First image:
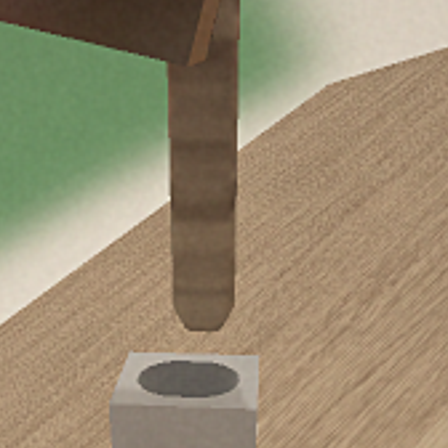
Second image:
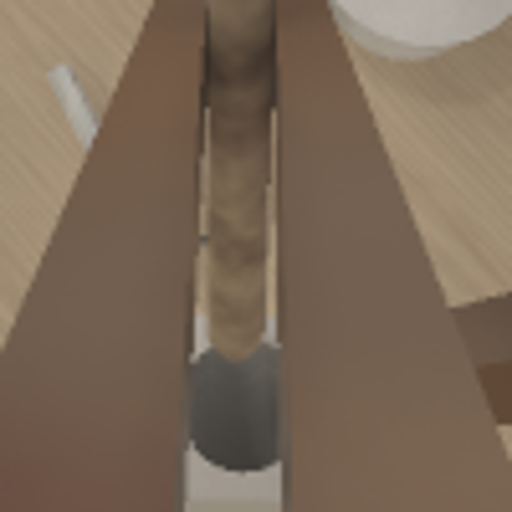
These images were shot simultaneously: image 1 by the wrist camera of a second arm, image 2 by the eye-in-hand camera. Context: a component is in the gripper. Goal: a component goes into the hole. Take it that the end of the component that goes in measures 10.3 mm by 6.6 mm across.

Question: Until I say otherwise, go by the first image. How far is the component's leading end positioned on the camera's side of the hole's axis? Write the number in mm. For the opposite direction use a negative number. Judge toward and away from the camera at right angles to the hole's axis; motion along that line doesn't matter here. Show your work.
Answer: The first image: leading end at (203, 327), hole at (188, 378)
The second image: leading end at (235, 337), hole at (242, 402)
Let g be the gap along the axis, d the offset away from the first image's camera, and s the offset to the right in the first image
s ≈ 2.6 mm
In the first image it looks 8.5 mm out along the axis: 0.89 g + 0.45 d - 0.01 s = 8.5
In the second image it looks -0.9 mm across the axis (right is positive): -1.0 d - 0.1 s = -0.9
Solving: g = 9.3 mm, d = 0.6 mm
Answer: -0.6
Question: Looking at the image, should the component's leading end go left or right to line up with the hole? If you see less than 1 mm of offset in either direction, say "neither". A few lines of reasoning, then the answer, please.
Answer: Leading end at (203, 327), hole at (188, 378)
Gap along the axis ≈ 9.2 mm
Pushed straight in, it lands at (203, 376)
Its miss has a component of 15.3 px right
Scale that way ≈ 5.84 px/mm
Offset = 15.3 / 5.84 = 2.6 mm
Answer: Left
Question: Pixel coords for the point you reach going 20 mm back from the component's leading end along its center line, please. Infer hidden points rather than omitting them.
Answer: (203, 208)
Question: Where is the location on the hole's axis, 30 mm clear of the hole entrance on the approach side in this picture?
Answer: (186, 204)
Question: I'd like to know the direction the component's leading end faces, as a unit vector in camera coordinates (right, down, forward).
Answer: [0.02, 0.89, 0.45]
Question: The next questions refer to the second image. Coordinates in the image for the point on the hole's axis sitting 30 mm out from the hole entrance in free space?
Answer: (245, 243)
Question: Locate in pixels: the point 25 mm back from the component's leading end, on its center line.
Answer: (238, 198)
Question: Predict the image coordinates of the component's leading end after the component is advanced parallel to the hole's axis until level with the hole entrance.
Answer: (235, 383)
